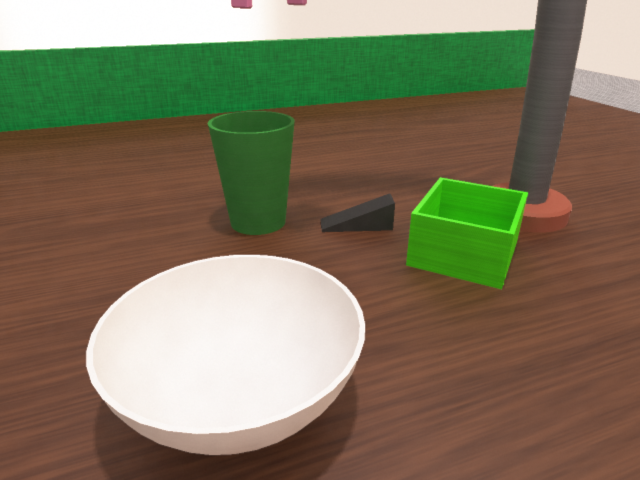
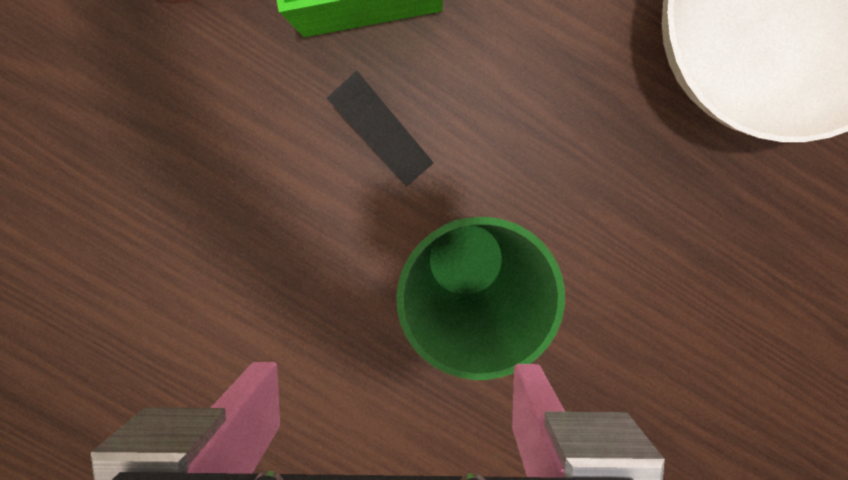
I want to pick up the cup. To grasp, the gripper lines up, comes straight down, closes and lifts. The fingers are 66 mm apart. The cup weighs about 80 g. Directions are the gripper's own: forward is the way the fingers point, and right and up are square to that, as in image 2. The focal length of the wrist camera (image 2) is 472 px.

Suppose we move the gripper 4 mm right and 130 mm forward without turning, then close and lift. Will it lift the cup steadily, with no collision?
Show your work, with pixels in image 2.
Open fingertips: (361, 284) and (480, 284)
Their height above the table: 75 mm
Way in: clear.
The fingers overlap it by 33 mm from their tips.
Width at the pads: 6 mm
Once gripped, the pads press on it about 10° from head-on.
Weight: about 80 g
Center of mass: (471, 274), 37 mm horizontally from the middle of where it's gripped
The pads can hold that.
Answer: Yes.

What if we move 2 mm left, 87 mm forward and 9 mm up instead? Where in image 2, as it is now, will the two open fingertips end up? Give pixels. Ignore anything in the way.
(334, 285) and (476, 286)

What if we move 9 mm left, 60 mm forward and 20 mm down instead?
(307, 368) and (465, 369)
